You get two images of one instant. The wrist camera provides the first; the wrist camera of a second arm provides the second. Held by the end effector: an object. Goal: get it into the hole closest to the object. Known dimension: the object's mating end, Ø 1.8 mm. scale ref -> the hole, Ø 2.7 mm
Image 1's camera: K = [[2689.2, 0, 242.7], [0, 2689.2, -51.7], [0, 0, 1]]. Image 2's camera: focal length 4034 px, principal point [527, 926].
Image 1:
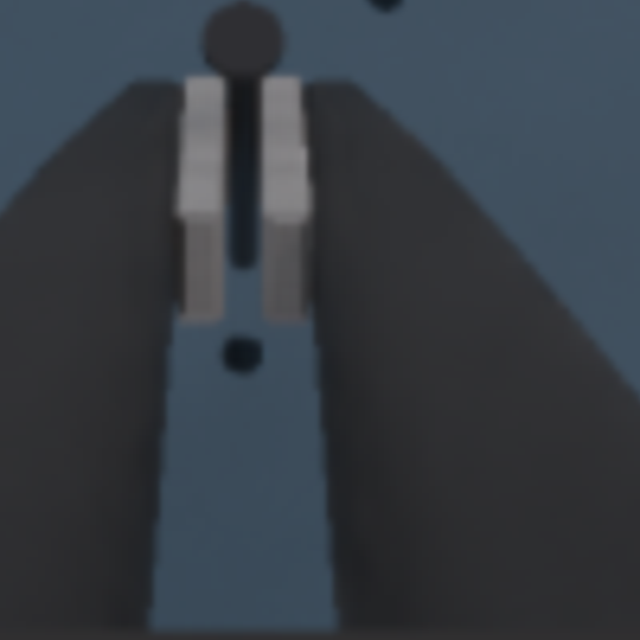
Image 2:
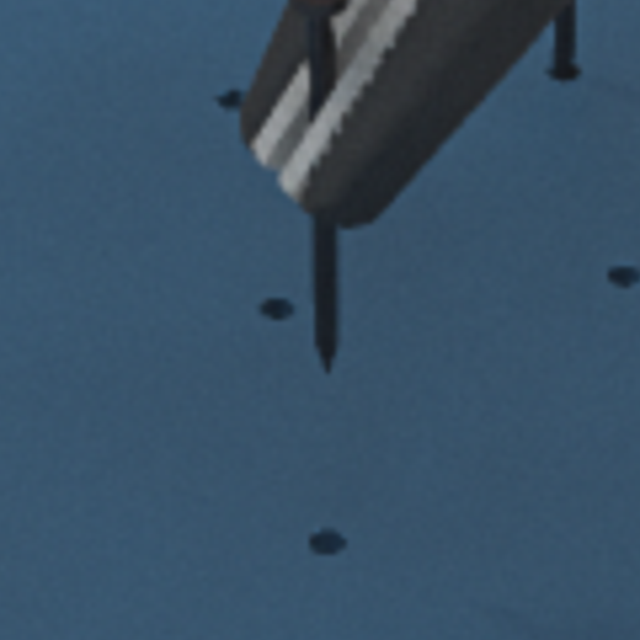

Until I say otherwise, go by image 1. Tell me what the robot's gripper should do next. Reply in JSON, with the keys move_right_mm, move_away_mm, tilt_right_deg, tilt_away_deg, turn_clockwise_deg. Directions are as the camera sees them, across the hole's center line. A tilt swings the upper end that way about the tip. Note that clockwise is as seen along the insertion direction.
{"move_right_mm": 0.0, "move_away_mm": 0.3, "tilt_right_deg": 0, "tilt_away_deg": 0, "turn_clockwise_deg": 0}
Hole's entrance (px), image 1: [242, 353]
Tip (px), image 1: [243, 271]
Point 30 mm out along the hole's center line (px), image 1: [243, 174]
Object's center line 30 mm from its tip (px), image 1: [243, 54]
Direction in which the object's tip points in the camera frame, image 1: [0.00, 0.46, 0.89]
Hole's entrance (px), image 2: [327, 541]
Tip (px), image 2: [327, 371]
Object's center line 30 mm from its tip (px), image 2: [320, 12]
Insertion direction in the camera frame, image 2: [-0.02, 0.68, 0.73]
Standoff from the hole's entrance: 15.9 mm
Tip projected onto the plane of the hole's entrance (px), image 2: [330, 540]
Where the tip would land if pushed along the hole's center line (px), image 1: [242, 358]
